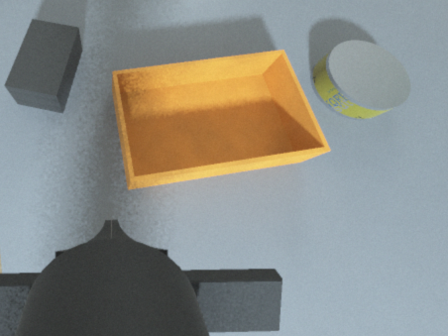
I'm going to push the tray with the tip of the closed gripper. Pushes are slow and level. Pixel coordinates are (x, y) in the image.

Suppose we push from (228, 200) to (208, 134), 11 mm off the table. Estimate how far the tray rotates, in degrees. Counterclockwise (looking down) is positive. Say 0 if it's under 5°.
0
